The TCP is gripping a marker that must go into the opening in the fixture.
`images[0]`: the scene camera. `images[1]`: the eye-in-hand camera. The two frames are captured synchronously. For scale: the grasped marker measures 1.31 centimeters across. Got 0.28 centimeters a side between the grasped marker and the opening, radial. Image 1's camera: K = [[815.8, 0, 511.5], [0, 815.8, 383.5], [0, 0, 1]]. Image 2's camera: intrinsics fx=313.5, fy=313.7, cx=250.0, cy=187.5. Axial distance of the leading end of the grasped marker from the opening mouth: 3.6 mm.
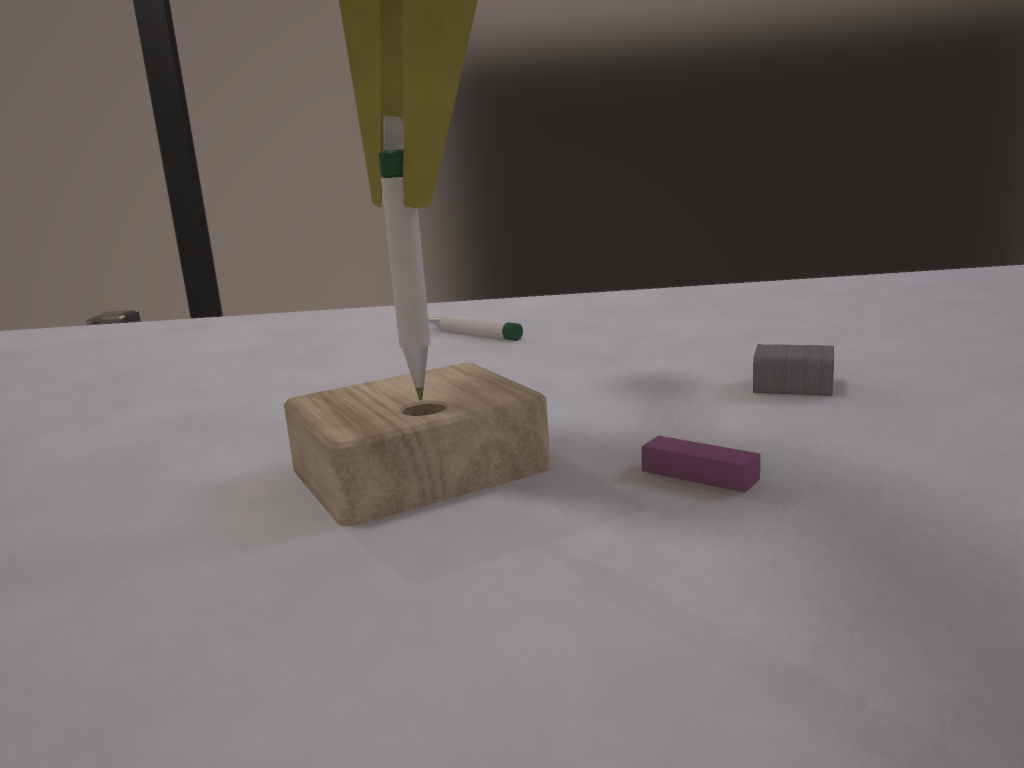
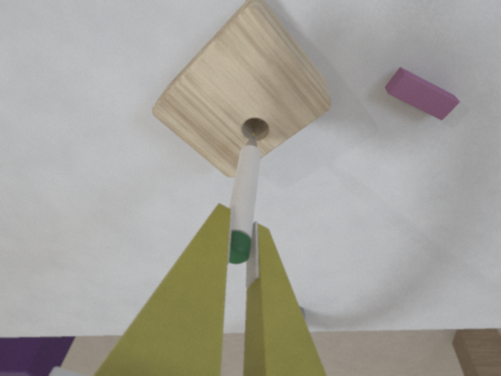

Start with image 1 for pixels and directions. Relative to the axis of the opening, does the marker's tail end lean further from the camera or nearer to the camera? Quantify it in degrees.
0°
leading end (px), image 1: (420, 399)
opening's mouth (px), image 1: (423, 407)
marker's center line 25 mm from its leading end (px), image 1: (414, 343)
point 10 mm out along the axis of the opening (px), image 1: (421, 385)
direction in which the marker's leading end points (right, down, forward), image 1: [0.07, 0.96, 0.28]
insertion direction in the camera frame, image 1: [0.07, 0.96, 0.28]
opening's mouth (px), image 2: (255, 130)
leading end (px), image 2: (253, 133)
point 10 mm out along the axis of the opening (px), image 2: (254, 138)
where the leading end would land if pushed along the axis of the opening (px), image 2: (254, 130)
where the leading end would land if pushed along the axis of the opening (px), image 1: (421, 408)
